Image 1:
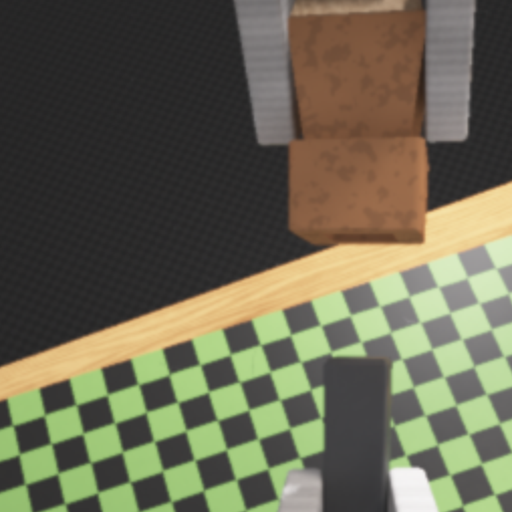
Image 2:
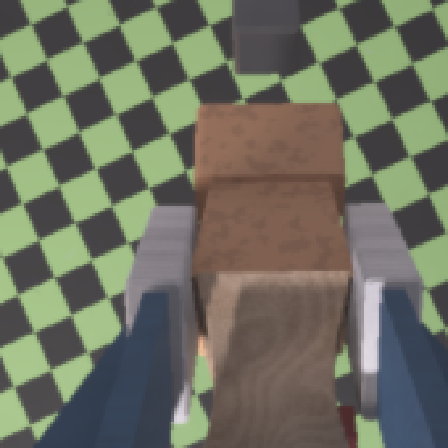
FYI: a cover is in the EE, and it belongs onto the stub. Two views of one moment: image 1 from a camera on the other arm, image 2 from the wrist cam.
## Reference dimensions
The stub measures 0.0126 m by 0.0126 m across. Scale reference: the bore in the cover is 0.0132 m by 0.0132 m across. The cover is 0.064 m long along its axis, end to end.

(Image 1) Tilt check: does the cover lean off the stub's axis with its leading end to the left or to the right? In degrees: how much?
0°
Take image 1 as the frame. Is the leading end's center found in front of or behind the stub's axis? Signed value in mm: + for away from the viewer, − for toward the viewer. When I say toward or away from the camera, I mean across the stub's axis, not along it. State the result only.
0.0
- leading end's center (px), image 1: (361, 238)
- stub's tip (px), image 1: (359, 357)
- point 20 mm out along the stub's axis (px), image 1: (361, 253)
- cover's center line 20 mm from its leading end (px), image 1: (363, 125)
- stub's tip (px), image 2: (266, 55)
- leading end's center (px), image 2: (268, 148)
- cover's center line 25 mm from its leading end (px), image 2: (270, 270)
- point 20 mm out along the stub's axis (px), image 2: (268, 136)
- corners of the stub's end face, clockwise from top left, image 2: (236, 33), (296, 33), (294, 75), (238, 75)
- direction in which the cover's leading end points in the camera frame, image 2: [-0.01, -0.84, 0.55]
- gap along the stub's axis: 22.8 mm
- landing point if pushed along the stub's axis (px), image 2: (266, 55)
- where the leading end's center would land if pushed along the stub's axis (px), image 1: (359, 357)
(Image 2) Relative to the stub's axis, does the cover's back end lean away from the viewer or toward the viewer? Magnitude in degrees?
0°
